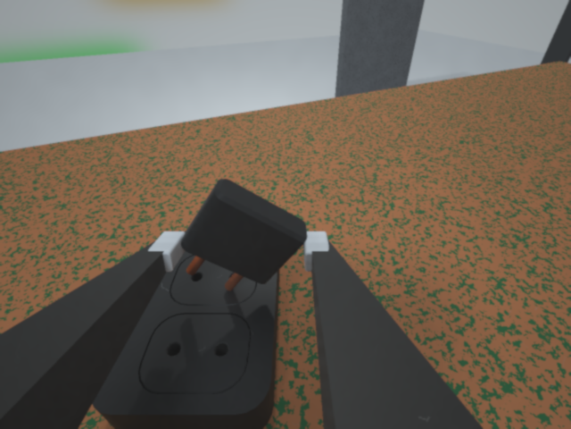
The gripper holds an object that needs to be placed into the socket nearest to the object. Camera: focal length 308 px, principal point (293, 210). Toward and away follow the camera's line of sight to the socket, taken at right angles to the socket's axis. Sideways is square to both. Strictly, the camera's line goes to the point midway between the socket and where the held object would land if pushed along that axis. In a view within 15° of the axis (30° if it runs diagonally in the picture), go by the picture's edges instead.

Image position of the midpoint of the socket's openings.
(215, 276)
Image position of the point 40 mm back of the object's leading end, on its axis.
(253, 224)
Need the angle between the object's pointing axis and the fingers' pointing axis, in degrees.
78°
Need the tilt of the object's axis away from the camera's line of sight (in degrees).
42°
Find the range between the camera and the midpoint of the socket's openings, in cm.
16.0 cm
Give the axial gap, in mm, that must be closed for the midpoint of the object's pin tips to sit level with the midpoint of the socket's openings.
6.5 mm
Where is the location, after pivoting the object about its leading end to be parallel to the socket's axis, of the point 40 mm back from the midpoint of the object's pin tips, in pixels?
(192, 210)
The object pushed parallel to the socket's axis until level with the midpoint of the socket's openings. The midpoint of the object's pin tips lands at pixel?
(212, 288)
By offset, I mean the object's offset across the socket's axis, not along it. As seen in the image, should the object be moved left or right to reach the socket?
Right
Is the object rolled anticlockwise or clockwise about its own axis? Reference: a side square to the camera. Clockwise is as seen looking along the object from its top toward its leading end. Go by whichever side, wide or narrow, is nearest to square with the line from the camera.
Anticlockwise
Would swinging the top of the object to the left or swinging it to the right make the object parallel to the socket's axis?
Left
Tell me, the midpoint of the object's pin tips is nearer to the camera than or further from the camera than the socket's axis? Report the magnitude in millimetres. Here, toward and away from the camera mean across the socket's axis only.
Nearer, 6.6 mm
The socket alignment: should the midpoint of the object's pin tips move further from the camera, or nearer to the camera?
Further
